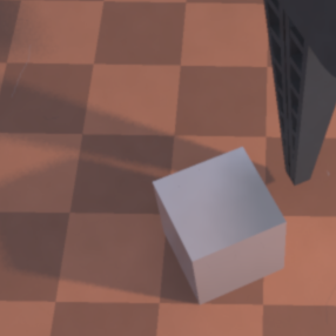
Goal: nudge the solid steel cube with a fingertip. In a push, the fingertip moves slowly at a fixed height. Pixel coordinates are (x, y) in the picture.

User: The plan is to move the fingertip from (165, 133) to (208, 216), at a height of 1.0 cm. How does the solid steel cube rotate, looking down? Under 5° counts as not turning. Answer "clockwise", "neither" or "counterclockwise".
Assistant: neither

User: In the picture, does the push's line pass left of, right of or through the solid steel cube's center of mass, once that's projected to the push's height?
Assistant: Through it

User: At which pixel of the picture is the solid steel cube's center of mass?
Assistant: (220, 226)
